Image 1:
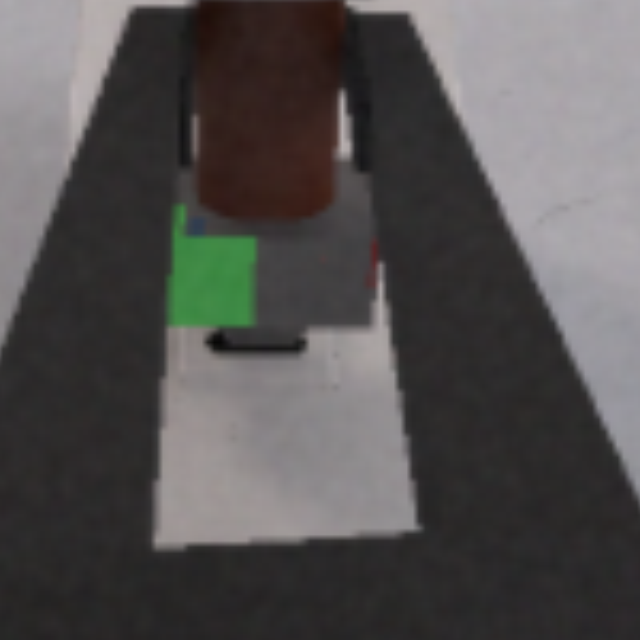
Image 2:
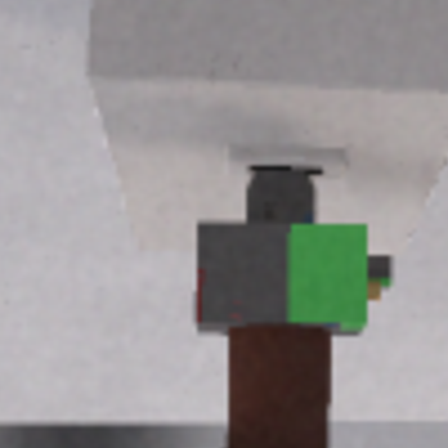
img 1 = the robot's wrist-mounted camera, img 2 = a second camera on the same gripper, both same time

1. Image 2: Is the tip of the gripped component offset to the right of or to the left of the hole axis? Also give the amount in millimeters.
Left, 0.5 mm
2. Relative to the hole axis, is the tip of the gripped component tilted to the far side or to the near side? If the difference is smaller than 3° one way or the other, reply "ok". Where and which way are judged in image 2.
ok
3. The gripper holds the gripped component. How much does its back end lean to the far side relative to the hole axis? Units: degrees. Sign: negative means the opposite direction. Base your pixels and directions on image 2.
1
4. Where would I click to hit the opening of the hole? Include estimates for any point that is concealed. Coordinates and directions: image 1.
(256, 342)
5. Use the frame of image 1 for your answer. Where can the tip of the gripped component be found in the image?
(262, 339)
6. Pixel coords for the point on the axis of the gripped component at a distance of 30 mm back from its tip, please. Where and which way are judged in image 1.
(268, 86)
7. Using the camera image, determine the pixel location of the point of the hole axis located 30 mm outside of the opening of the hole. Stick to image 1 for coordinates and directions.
(267, 95)
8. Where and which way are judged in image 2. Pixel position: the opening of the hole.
(285, 170)
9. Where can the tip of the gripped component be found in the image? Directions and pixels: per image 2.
(281, 172)
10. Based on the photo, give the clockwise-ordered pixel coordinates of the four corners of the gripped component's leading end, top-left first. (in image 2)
(255, 170), (307, 171), (307, 174), (255, 173)
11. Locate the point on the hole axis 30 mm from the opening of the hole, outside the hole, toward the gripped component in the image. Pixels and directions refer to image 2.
(279, 437)
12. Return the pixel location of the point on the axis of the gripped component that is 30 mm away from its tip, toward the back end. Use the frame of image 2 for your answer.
(278, 439)
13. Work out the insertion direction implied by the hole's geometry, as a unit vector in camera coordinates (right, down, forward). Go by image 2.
[0.02, -0.98, 0.19]
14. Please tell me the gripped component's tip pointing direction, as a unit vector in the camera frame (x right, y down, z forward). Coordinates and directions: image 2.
[0.01, -0.99, 0.16]
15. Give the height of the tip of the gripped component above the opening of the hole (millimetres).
0.2 mm
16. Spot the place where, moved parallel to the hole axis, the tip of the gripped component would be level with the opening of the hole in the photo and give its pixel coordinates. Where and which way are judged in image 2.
(281, 170)
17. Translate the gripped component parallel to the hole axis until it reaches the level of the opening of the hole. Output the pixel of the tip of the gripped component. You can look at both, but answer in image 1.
(262, 341)
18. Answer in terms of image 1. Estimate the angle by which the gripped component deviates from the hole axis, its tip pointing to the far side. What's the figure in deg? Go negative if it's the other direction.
-1
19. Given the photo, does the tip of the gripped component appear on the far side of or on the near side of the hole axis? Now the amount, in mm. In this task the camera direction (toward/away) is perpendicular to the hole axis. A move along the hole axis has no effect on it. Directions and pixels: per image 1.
Far side, 0.2 mm
